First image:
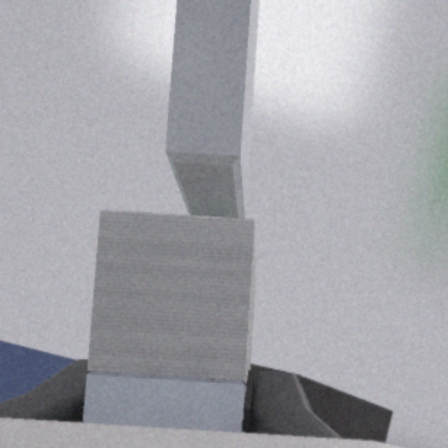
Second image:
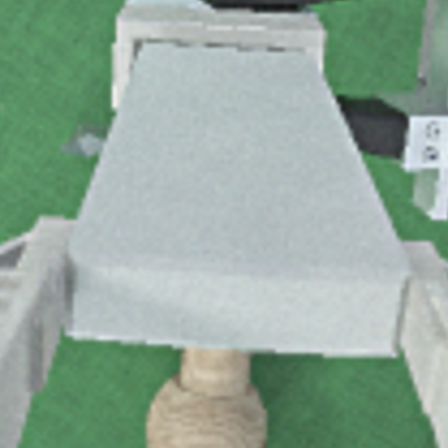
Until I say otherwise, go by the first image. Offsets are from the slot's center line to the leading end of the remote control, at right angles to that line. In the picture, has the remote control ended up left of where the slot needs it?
No
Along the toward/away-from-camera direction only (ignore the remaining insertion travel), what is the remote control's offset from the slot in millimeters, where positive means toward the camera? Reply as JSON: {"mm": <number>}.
{"mm": 2.1}
